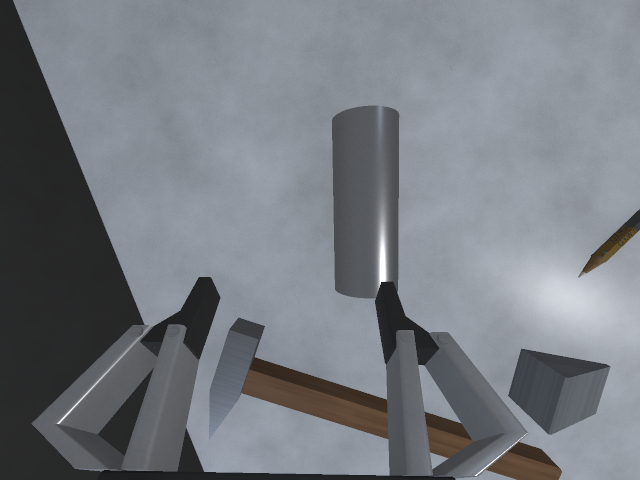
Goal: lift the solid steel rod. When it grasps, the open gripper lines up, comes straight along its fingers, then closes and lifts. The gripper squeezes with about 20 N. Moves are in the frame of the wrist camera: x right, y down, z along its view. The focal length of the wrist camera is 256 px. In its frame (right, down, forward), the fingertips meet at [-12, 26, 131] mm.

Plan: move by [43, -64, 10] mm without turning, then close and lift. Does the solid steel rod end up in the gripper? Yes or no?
No

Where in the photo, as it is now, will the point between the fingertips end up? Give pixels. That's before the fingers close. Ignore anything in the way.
[376, 170]

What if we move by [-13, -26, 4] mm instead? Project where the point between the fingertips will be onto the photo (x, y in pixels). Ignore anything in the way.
[273, 240]
